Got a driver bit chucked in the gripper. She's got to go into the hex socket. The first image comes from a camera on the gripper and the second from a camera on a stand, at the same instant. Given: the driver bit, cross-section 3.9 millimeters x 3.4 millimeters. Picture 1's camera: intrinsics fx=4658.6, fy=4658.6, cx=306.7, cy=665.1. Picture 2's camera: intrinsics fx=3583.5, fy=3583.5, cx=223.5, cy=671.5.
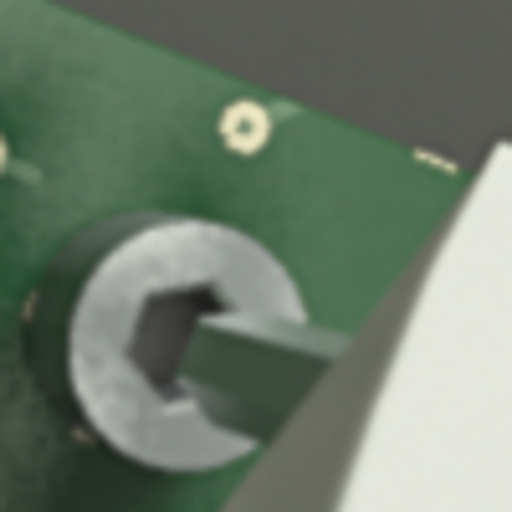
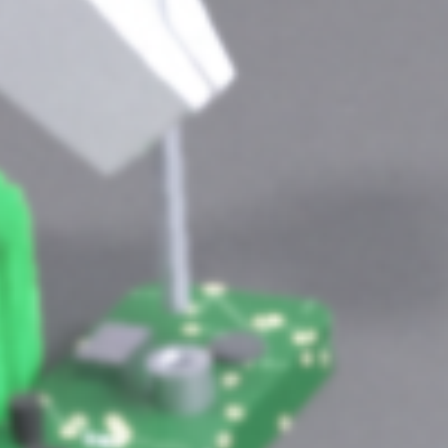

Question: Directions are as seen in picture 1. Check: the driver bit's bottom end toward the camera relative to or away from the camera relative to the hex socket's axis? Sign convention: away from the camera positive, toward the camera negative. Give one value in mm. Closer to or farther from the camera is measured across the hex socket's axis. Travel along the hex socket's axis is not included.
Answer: -1
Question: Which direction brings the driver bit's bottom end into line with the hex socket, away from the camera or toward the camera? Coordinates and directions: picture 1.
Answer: Away
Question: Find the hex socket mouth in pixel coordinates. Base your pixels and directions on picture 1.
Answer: [190, 346]
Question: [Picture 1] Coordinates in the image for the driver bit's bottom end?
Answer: [232, 367]
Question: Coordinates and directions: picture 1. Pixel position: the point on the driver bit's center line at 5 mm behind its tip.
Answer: [278, 382]
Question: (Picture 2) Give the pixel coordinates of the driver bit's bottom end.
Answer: [175, 308]
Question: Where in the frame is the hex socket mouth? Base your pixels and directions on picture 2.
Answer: [178, 360]
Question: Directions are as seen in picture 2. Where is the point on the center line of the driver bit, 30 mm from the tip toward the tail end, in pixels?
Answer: [161, 81]
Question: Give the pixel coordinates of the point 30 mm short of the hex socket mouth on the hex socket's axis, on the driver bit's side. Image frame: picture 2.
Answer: [163, 139]
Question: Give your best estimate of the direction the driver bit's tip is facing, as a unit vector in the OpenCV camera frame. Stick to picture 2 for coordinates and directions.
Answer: [0.05, 0.87, 0.50]
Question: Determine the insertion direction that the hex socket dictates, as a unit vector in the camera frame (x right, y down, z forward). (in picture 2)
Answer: [0.06, 0.86, 0.51]
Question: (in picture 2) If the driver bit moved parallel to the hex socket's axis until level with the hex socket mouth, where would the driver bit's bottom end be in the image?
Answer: [179, 358]
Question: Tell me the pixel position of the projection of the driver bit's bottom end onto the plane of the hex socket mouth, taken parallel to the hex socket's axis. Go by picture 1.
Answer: [169, 347]
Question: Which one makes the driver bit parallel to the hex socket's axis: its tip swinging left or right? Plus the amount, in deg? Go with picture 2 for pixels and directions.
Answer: 0°
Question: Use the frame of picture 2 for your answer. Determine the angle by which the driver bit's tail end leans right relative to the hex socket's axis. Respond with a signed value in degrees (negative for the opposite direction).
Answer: 0
